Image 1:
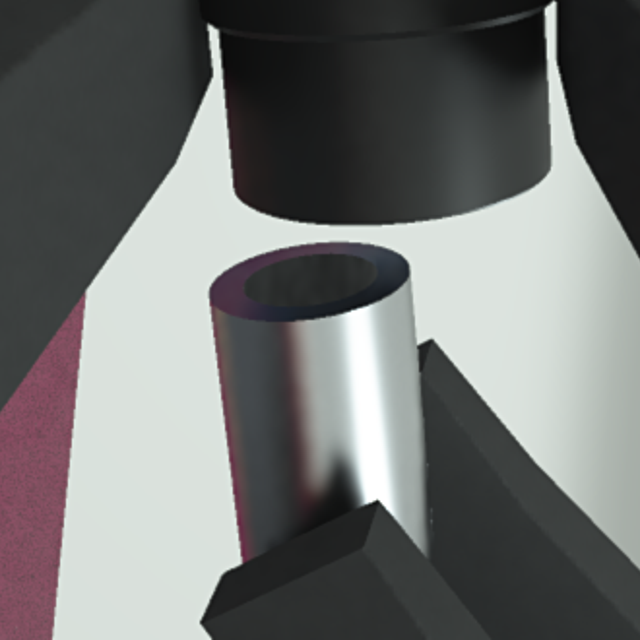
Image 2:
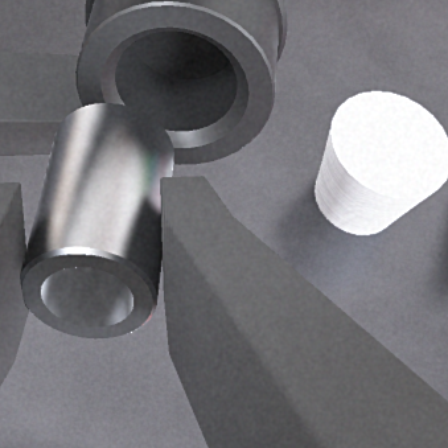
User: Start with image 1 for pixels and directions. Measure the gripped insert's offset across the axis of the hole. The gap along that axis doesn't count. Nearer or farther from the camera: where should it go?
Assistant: farther

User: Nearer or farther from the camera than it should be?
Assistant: nearer

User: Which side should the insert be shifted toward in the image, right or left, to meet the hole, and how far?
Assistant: Right, 9.2 mm

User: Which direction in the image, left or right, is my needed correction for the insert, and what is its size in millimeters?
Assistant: Right, 9.2 mm

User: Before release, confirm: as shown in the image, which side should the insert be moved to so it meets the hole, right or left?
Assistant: Right
